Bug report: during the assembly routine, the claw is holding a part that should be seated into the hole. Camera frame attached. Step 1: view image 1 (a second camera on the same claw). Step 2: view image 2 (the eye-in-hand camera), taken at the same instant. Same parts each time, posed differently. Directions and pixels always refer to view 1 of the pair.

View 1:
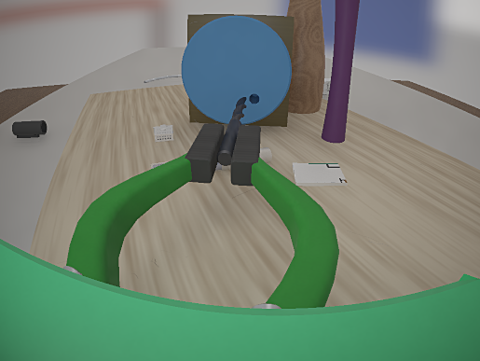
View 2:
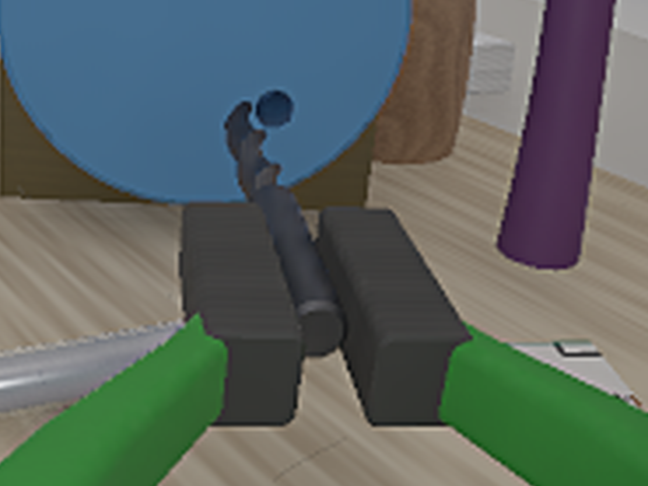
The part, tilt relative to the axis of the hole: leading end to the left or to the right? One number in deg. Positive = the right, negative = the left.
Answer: 0

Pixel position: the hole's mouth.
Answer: x=254, y=99

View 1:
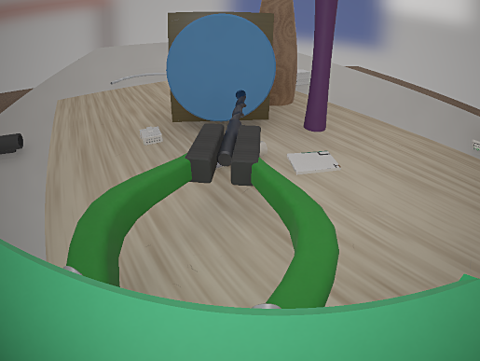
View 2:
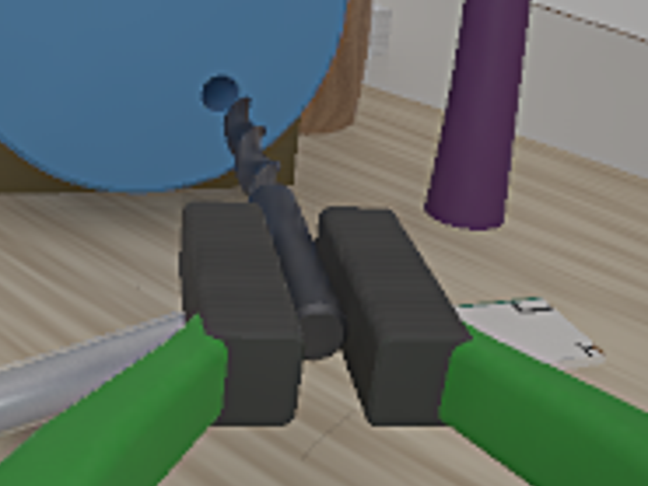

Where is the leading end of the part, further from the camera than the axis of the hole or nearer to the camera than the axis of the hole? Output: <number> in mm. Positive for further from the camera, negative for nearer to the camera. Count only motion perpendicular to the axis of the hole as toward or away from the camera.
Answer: 0.0

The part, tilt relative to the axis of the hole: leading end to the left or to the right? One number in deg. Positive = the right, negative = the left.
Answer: +10

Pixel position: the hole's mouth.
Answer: x=240, y=95
